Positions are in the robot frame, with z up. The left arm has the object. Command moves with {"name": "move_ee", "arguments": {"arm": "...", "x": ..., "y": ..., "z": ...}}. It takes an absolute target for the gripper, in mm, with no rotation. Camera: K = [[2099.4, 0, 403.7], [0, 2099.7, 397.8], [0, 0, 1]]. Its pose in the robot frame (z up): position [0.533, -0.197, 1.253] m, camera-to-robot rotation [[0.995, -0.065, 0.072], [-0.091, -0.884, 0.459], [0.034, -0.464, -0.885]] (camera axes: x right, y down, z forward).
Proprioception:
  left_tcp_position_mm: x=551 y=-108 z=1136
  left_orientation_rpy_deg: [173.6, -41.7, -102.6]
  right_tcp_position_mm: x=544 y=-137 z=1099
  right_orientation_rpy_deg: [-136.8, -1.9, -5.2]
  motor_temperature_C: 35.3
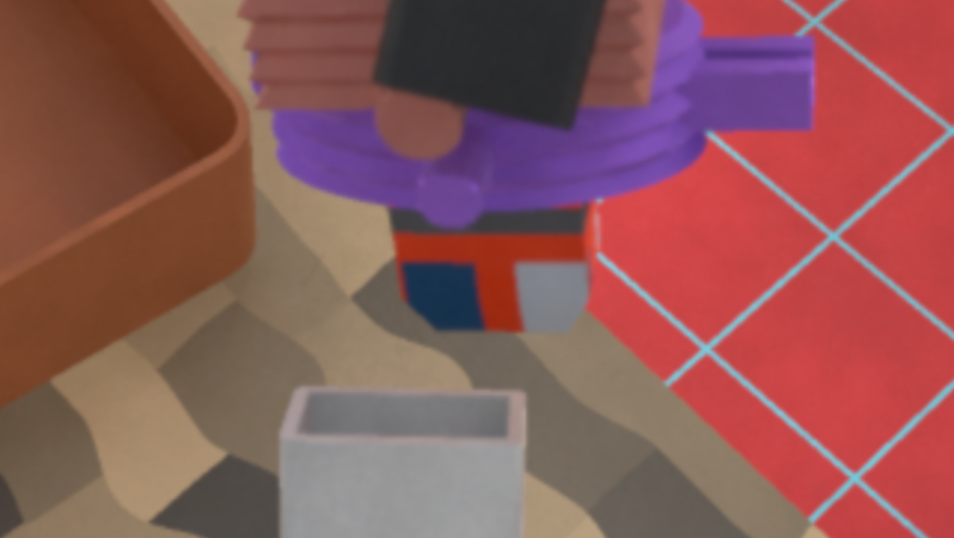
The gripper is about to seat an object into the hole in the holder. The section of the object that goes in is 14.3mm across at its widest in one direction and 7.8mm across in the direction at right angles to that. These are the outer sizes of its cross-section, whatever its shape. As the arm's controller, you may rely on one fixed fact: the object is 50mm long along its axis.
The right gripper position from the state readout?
x=544 y=-137 z=1099
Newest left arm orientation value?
[173.6, -41.7, -102.6]
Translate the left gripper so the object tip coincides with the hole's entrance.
{"name": "move_ee", "arguments": {"arm": "left", "x": 542, "y": -116, "z": 1135}}
